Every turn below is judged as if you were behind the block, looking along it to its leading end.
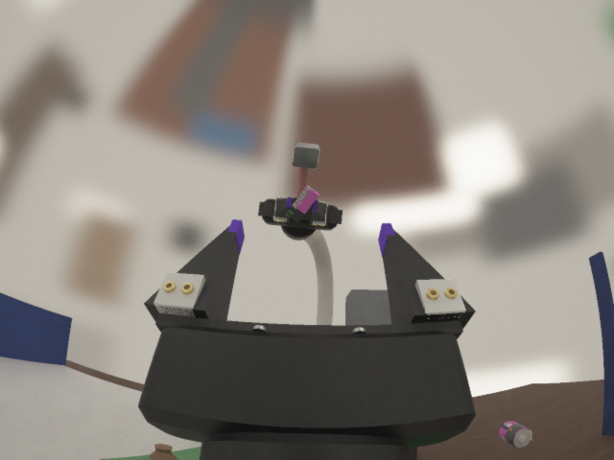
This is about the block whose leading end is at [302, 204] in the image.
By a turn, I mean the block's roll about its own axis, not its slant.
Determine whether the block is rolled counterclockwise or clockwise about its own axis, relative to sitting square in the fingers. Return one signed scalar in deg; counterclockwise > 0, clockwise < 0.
+30
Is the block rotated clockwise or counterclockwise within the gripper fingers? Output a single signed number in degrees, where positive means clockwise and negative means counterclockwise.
-30
